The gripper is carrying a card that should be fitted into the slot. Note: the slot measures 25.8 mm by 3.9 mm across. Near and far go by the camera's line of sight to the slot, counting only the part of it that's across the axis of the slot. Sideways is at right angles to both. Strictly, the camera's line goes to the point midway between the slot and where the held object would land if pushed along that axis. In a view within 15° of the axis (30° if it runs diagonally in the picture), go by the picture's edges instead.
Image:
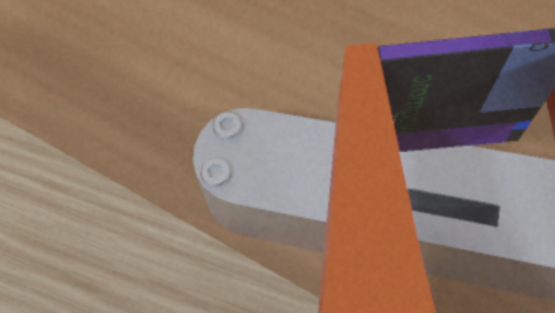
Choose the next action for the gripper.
Tilt the card's upper end 2 degrees left, pivoting on its bottom. Roll it 18 degrees clockwise, as seen from its upper end. Shift the card 1.1 mm right. Then slide it straight in.

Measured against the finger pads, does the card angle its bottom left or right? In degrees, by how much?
0 degrees

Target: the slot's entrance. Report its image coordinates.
(423, 201)

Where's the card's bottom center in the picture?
(436, 142)

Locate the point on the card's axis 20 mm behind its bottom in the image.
(461, 86)

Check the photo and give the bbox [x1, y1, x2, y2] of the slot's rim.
[350, 178, 499, 226]

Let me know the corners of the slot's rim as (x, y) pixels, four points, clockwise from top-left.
(353, 178), (499, 205), (496, 226), (350, 198)

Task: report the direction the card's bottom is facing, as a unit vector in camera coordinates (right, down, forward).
[0.10, 0.43, 0.90]

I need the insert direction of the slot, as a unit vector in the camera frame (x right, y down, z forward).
[0.15, 0.43, 0.89]

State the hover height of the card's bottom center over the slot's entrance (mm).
27.5

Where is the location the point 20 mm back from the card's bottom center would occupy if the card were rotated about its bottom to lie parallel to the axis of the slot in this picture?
(454, 85)

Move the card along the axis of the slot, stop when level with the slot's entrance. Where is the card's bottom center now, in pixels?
(417, 200)
